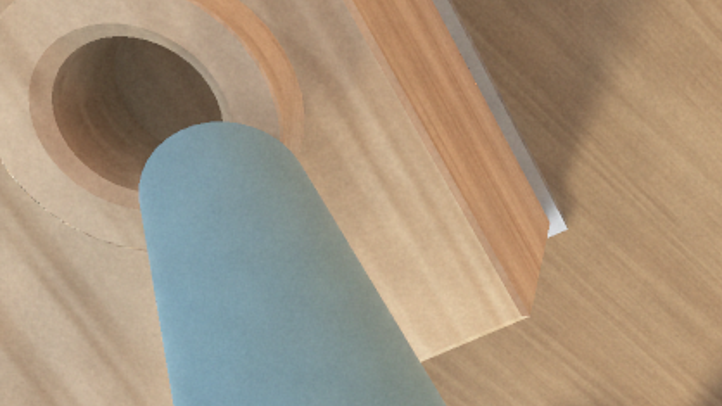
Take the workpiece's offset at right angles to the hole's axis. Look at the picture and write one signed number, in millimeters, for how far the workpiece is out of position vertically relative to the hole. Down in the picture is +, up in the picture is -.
+10 mm
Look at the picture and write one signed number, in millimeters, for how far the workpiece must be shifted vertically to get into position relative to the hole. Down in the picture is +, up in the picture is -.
-10 mm
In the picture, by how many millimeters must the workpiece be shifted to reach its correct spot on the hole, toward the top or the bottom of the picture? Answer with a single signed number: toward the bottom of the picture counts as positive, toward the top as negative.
-10 mm
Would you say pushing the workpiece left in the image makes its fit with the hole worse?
No
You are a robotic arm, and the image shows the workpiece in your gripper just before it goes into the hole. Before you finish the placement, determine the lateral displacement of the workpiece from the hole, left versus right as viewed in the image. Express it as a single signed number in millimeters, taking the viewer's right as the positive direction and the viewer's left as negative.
+11 mm
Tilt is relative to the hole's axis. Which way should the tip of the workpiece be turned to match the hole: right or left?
Right
